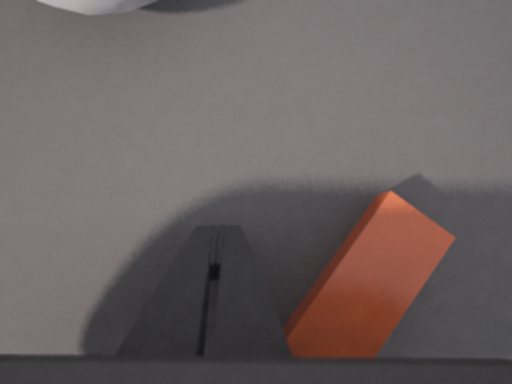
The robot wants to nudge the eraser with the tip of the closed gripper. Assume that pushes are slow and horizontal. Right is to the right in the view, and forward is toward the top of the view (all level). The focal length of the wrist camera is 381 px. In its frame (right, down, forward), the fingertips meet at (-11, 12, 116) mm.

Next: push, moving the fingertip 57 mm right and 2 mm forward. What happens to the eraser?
It slides, and turns clockwise by about 35° (seen from above).
